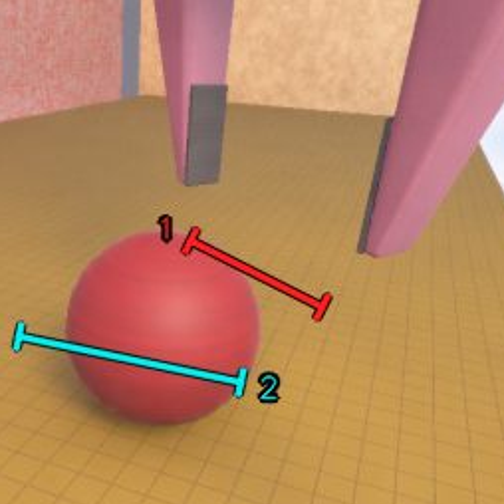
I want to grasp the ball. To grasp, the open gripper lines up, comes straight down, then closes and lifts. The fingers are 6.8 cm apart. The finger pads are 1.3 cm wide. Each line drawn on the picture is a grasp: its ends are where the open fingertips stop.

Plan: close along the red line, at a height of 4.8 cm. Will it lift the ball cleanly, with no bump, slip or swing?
No
